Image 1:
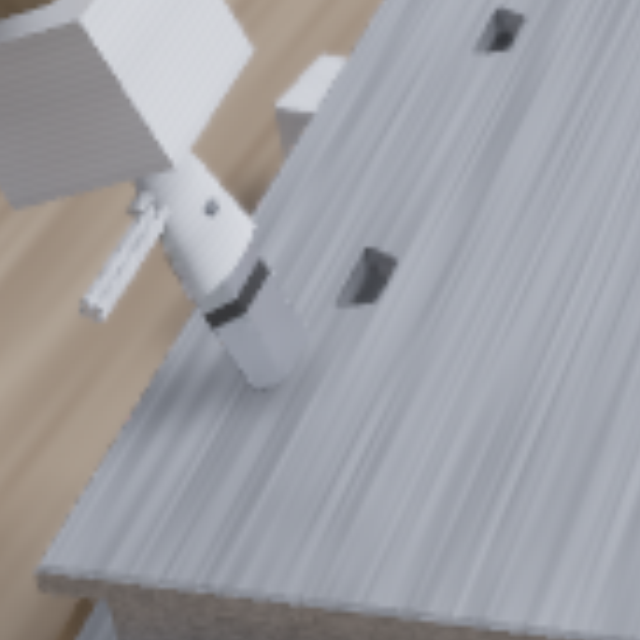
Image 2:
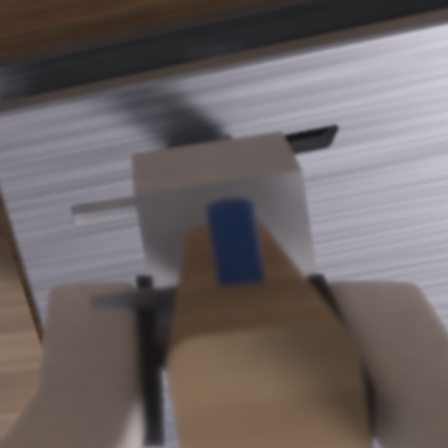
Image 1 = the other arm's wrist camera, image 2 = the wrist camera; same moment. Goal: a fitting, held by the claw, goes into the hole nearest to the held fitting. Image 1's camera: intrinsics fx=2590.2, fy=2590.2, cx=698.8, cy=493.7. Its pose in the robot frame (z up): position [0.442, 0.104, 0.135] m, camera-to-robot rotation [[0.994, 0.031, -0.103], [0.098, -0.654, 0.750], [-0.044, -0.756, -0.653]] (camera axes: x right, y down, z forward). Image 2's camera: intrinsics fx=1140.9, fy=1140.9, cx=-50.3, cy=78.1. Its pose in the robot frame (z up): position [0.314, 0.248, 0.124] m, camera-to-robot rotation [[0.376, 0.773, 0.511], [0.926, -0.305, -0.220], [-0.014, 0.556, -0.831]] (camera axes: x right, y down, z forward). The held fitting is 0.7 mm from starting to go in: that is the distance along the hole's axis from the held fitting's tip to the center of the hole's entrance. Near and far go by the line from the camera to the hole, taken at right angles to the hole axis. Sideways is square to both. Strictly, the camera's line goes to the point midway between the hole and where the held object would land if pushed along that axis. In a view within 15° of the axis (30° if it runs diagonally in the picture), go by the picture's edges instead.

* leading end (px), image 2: (200, 149)
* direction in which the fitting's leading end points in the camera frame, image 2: [0.14, -0.23, 0.96]
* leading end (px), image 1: (285, 359)
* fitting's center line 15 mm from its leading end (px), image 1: (175, 190)
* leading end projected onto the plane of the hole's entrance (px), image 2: (199, 145)
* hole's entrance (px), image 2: (304, 141)
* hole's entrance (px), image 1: (368, 278)
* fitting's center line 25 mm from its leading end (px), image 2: (221, 230)
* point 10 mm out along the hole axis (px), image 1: (350, 164)
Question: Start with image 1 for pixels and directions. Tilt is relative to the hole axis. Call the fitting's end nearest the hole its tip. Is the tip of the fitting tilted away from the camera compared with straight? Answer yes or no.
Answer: no
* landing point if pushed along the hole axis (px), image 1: (287, 367)
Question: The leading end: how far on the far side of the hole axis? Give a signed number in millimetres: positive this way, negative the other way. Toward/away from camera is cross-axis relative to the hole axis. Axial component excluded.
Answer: -9
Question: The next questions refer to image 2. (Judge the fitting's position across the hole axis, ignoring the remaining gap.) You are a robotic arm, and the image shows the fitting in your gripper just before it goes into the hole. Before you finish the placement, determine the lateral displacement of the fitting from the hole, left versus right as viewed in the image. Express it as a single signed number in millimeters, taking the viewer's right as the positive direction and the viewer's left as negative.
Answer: -11 mm
